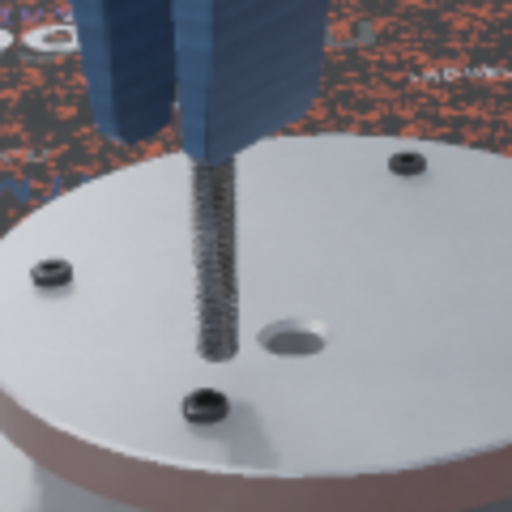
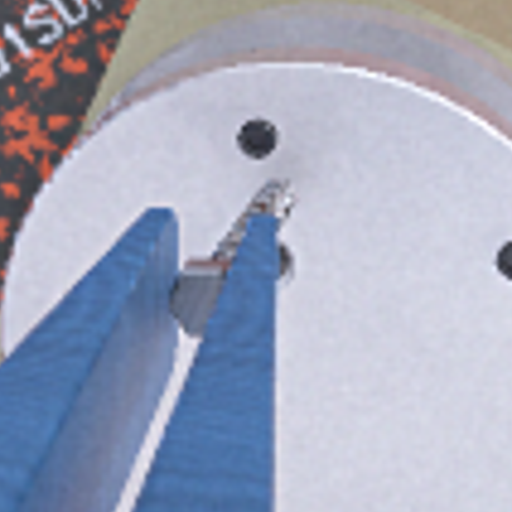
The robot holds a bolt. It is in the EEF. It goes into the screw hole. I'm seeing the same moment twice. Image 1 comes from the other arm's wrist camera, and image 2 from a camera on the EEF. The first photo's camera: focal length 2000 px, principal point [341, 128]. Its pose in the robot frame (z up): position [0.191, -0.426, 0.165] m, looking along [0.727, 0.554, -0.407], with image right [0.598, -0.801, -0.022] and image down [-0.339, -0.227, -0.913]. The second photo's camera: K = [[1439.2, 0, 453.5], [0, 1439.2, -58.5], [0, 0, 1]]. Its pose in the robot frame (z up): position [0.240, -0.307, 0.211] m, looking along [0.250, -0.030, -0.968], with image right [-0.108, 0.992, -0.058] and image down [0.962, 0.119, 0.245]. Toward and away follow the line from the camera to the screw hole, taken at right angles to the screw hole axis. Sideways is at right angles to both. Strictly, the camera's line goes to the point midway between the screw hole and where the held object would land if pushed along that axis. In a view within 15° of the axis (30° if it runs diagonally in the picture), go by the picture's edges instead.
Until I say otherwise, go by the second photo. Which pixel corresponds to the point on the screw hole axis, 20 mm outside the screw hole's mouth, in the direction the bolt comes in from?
[221, 365]

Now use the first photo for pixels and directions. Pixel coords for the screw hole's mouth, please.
[295, 337]

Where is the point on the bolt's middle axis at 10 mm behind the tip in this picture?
[214, 253]

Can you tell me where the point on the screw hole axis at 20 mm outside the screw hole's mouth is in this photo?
[288, 134]

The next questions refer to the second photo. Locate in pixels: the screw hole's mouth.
[262, 264]

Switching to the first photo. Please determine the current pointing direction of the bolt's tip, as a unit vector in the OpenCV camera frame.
[-0.01, 0.88, 0.48]

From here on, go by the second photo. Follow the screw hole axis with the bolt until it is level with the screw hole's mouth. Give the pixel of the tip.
[282, 185]

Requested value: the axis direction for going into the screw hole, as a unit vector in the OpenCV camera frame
[0.06, -0.24, 0.97]

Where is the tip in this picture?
[278, 195]

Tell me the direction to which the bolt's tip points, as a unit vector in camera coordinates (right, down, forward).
[0.13, -0.19, 0.97]

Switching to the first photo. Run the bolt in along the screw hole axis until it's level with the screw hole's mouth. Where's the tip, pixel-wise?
[218, 376]

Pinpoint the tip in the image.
[216, 351]

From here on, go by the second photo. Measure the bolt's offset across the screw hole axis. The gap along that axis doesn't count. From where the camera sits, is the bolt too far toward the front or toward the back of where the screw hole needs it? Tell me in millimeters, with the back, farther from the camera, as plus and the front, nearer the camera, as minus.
-9.2 mm

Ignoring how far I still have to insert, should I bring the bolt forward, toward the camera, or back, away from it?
I should bring it back.

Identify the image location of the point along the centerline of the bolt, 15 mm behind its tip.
[237, 255]
